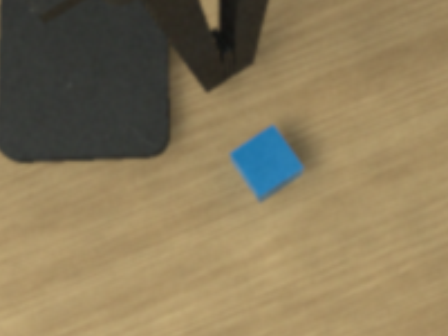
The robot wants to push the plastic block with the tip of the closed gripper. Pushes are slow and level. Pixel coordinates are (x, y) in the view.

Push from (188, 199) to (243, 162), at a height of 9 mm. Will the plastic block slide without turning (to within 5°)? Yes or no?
No
